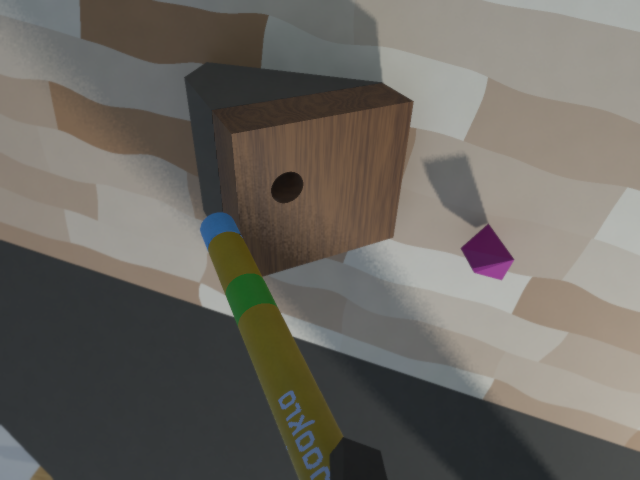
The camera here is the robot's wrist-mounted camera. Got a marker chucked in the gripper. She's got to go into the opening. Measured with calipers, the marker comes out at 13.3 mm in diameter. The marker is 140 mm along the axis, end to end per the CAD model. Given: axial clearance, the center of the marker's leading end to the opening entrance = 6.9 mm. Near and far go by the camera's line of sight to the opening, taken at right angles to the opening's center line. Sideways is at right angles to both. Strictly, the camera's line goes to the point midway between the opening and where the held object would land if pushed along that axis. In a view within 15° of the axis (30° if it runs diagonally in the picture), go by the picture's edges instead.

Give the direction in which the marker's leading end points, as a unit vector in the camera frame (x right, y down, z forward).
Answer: [-0.39, -0.57, 0.72]
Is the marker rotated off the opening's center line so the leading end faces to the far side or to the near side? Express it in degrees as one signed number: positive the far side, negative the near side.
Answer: +2
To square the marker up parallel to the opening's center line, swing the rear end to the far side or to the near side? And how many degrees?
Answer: Far side, 2 deg
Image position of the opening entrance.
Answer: [287, 187]
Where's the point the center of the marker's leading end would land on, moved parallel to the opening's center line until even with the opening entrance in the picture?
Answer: [211, 216]
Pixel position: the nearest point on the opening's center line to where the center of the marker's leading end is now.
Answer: [294, 195]
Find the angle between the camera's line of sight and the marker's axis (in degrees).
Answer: 35 deg
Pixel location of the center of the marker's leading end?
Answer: [217, 226]
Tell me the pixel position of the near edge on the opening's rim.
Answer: [279, 175]
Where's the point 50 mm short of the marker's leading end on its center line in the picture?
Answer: [256, 313]
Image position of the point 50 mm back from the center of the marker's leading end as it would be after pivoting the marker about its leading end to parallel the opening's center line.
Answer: [266, 311]
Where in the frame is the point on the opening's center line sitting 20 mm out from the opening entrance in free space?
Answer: [308, 212]
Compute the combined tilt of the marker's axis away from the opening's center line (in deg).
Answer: 4 deg
